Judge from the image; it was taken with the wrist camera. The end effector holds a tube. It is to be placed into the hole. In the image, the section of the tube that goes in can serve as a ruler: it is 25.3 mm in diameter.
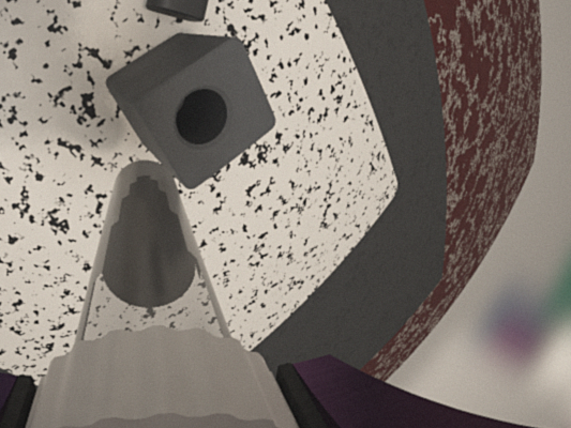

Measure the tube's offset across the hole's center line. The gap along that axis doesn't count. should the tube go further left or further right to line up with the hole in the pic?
further right
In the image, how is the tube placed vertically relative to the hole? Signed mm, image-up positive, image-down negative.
-21.4 mm
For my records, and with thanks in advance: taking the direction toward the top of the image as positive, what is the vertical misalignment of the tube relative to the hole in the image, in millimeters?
-21.4 mm
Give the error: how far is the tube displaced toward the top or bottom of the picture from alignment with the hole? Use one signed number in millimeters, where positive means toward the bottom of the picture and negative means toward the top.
+21.4 mm
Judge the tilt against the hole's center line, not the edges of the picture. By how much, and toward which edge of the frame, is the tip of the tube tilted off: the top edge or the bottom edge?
10° toward the bottom edge
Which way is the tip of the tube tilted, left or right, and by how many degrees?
Right, 17 degrees
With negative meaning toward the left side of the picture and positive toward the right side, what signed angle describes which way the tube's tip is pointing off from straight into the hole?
+17°
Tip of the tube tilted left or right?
Right
